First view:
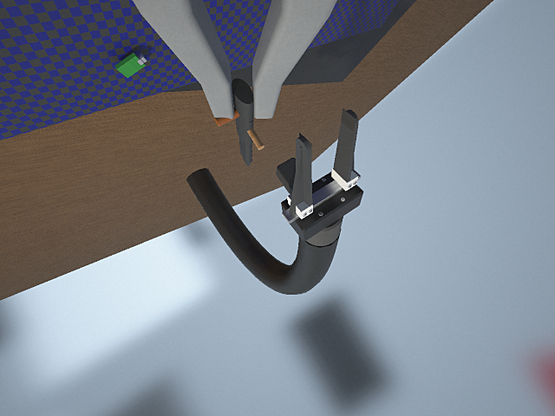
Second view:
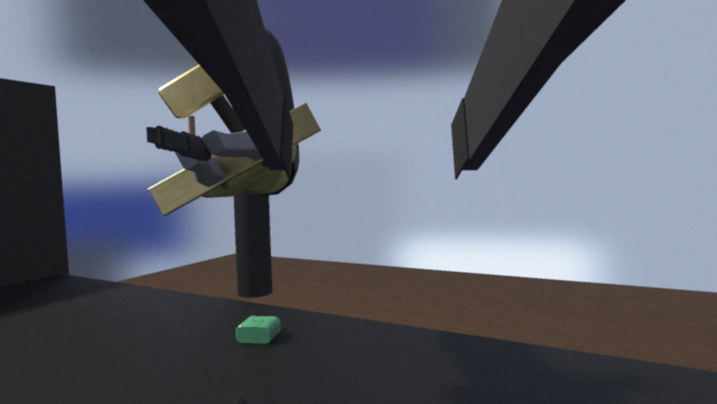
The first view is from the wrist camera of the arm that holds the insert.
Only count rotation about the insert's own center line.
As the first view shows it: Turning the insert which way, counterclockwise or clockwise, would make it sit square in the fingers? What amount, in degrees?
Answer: Clockwise, 27°
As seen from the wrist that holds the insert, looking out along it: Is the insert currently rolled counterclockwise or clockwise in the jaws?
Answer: Counterclockwise
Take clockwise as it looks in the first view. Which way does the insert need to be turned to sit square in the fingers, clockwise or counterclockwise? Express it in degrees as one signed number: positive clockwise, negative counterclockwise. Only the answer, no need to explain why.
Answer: 27
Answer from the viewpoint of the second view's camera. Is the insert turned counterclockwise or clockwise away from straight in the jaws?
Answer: Clockwise
